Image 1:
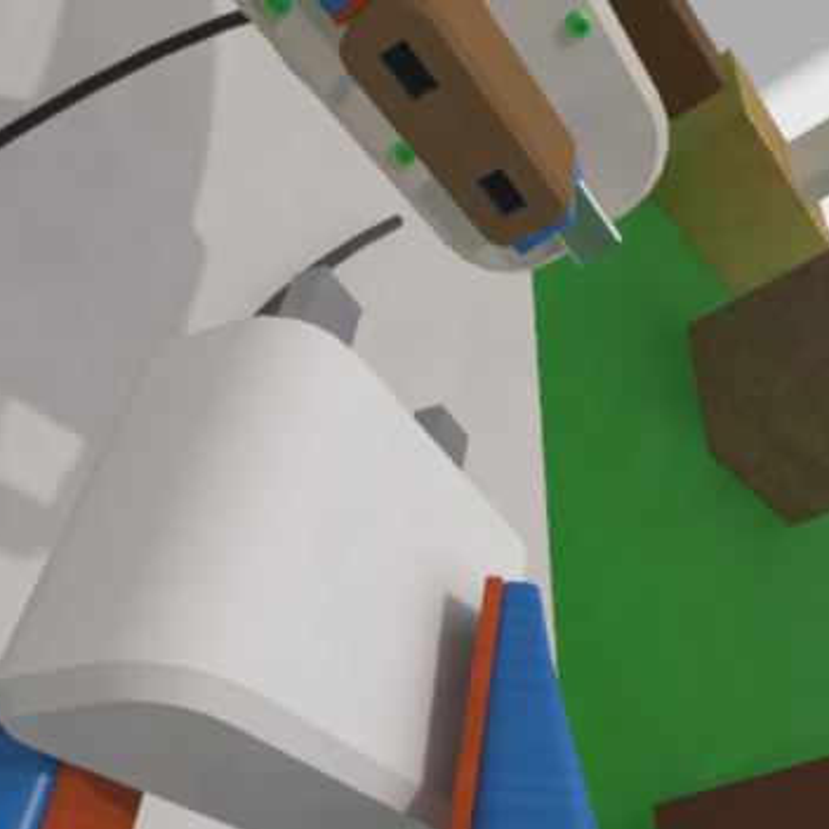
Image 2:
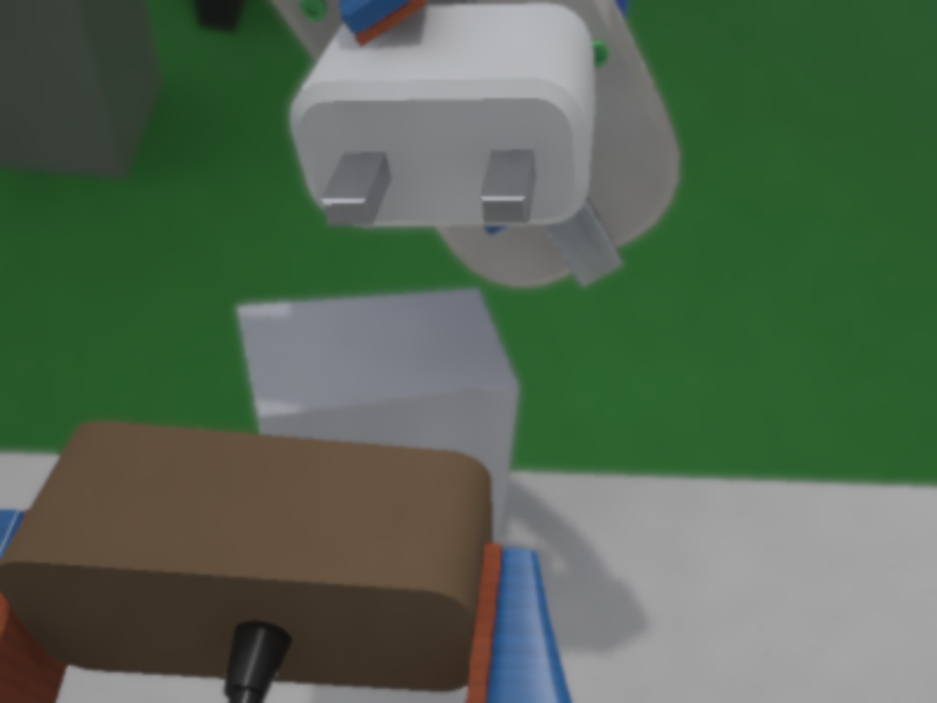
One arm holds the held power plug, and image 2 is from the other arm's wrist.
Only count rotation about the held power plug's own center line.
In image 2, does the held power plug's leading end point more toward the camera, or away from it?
toward
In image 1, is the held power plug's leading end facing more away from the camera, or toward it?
away
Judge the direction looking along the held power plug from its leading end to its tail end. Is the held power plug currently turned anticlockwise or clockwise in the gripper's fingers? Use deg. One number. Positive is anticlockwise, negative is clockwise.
-26
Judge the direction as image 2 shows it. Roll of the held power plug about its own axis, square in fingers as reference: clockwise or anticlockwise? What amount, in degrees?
26° clockwise
